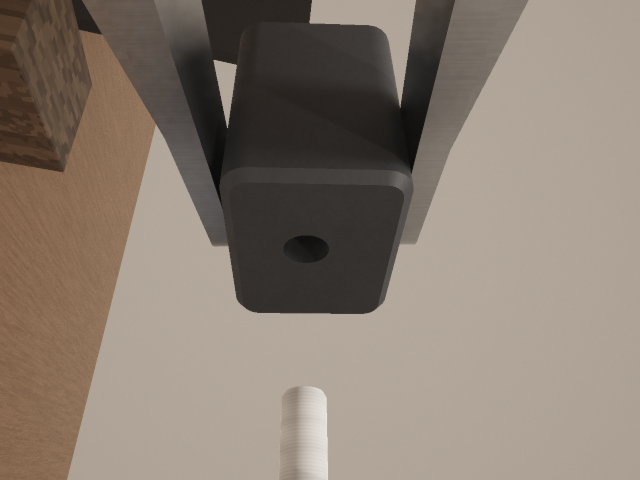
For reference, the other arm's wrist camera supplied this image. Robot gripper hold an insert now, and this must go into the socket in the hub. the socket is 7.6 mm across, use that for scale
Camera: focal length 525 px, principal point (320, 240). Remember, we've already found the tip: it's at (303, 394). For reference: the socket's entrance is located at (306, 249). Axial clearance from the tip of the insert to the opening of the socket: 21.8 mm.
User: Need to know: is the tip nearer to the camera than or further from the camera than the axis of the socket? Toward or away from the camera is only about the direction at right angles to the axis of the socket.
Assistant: Further

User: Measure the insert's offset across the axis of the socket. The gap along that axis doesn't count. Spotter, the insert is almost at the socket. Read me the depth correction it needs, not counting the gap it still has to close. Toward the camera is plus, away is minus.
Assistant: +7.9 mm

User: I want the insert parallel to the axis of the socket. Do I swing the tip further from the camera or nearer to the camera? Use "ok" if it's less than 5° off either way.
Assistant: ok

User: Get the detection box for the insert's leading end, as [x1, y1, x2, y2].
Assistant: [284, 386, 323, 401]

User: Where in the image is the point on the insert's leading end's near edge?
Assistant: (303, 386)

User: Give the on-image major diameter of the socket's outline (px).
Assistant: 45

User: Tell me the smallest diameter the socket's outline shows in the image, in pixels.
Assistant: 27

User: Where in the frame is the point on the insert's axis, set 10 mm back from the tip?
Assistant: (303, 462)

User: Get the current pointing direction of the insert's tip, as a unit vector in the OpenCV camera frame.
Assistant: [-0.01, -0.79, 0.62]

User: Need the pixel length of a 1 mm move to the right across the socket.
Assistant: 6.0

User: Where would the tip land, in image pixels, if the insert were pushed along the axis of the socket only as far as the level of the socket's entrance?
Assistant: (304, 276)

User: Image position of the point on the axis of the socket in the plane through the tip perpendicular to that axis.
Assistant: (305, 372)

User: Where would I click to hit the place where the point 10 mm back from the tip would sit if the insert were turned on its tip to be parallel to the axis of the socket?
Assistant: (303, 462)
